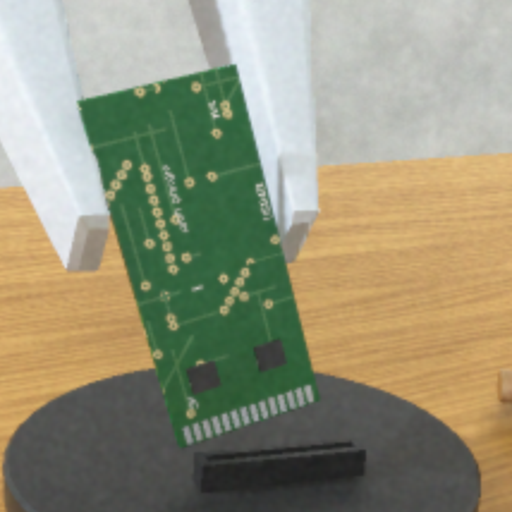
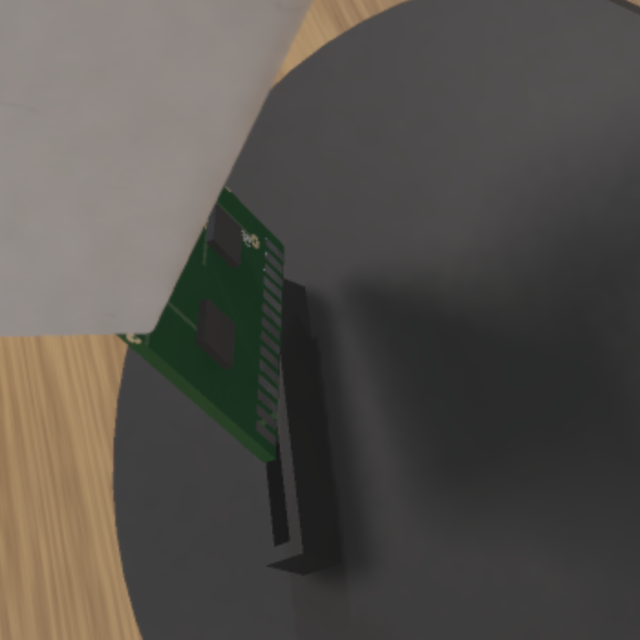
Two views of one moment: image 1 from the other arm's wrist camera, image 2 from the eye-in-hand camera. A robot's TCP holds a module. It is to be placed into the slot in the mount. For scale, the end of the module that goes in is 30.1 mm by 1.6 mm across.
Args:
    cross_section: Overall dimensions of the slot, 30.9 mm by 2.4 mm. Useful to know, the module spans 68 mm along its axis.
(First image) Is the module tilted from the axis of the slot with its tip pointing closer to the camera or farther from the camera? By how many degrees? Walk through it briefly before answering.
If it were straight, the module would be seen about 65° from end-on
It's seen about 72° from end-on
Its tail end leans 72 - 65 = 7° farther from the camera, so its tip points closer to the camera
So: closer, 7 degrees
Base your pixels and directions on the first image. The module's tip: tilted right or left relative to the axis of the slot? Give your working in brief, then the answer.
Tip at [251, 423]
50 mm back along its center line: [184, 178]
If it were straight, that would be at [264, 179]
The difference has a component of 81.5 px left
At about 5.48 px/mm, that's 81.5 / 5.48 = 14.9 mm
Its tail end leans asin(14.9 / 50) = 17° that way, so its tip points right
So: right
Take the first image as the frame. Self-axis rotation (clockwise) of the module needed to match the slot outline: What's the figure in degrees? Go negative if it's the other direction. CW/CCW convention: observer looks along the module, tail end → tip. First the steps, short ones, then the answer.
Across its tip, its midline runs from [179, 448] to [319, 400]
Matched to the slot, that would run from [179, 447] to [320, 400]
So it's rolled about 2° counterclockwise
So: +2
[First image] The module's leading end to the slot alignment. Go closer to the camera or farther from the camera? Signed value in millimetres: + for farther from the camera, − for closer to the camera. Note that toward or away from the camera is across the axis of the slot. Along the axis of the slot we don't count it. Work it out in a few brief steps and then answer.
The first image: tip at [251, 423], slot at [282, 451]
The second image: tip at [275, 347], slot at [268, 411]
Let g be the gap along the axis, d the offset away from the first image's camera, and s the offset to the right in the first image
s ≈ -6.5 mm
In the first image it looks 5.1 mm out along the axis: 0.9 g + 0.45 d + 0.01 s = 5.1
In the second image it looks 1.2 mm out along the axis: 0.74 g - 0.66 d - 0.14 s = 1.2
Solving: g = 3.8 mm, d = 3.8 mm
So: -3.8
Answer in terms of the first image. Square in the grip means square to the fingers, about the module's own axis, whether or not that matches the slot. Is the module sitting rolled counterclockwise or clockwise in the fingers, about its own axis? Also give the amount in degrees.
clockwise, 1 degree
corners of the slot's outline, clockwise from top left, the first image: [204, 455], [351, 441], [355, 446], [208, 461]
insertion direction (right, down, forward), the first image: [-0.12, 0.89, 0.43]
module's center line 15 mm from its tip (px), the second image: [197, 273]
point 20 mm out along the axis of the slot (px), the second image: [136, 368]
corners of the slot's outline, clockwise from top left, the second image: [248, 297], [262, 290], [290, 541], [274, 546]
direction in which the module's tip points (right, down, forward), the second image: [0.65, 0.61, 0.45]
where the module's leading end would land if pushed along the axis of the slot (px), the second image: [299, 356]
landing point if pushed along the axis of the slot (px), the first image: [250, 440]
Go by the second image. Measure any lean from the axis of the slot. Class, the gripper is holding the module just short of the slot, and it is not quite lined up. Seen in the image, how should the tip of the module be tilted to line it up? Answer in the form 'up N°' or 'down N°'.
up 18°
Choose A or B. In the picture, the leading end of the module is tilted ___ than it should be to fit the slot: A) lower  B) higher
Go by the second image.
A
